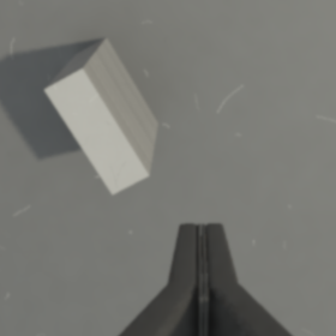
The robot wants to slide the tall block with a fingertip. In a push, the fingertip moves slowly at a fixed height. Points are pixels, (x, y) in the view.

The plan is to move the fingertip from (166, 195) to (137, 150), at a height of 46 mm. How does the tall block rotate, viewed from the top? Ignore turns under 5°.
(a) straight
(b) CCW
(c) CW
a
